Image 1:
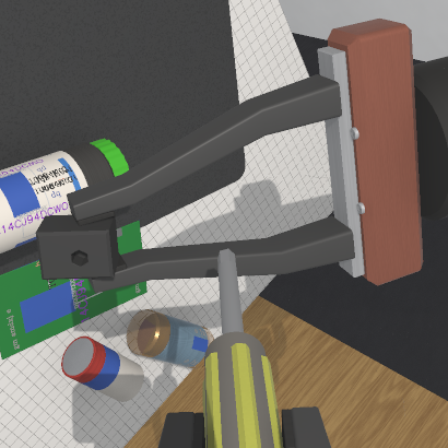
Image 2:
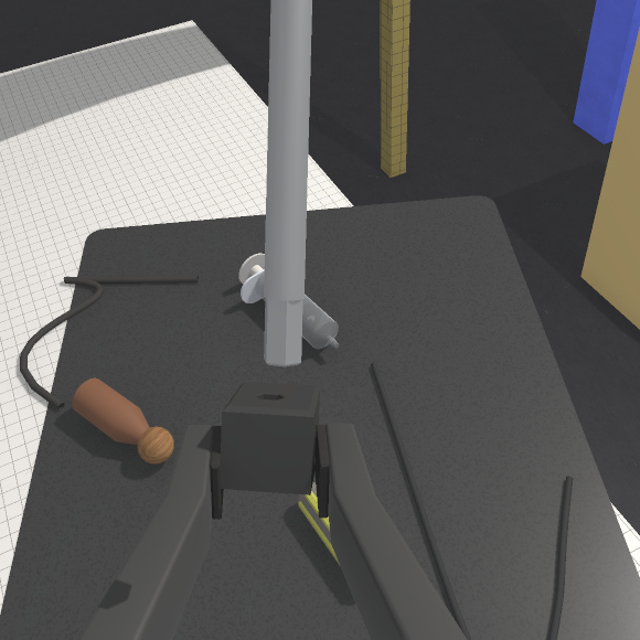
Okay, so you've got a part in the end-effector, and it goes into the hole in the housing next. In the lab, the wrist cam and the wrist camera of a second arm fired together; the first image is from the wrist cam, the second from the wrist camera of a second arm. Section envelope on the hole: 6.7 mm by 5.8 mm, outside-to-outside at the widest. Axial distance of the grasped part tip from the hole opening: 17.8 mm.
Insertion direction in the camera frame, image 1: [-0.05, -0.37, 0.93]
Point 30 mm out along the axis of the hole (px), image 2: (274, 261)
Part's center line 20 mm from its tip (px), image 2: (285, 231)
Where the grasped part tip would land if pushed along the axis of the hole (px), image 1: (226, 235)
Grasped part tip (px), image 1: (226, 256)
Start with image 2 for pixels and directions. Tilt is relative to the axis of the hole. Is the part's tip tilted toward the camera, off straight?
No.
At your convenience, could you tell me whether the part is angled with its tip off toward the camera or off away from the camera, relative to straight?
Away
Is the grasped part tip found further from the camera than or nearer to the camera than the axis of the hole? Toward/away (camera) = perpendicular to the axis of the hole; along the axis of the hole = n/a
Nearer
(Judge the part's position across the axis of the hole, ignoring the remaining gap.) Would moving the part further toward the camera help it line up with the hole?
No
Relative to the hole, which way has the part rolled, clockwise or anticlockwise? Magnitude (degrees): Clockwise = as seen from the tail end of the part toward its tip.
16.2 degrees clockwise
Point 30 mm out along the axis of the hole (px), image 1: (63, 297)
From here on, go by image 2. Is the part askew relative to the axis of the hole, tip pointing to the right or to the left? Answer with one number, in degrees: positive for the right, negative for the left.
0.7
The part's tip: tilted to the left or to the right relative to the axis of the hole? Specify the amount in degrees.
0.7 degrees right
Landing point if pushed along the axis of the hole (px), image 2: (277, 478)
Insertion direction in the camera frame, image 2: [-0.04, 1.00, 0.02]
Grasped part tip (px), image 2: (282, 362)
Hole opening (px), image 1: (79, 258)
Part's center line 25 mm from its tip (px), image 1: (229, 290)
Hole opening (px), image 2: (269, 396)
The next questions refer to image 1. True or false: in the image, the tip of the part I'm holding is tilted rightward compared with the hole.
False
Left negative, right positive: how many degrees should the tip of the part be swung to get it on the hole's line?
2.3°
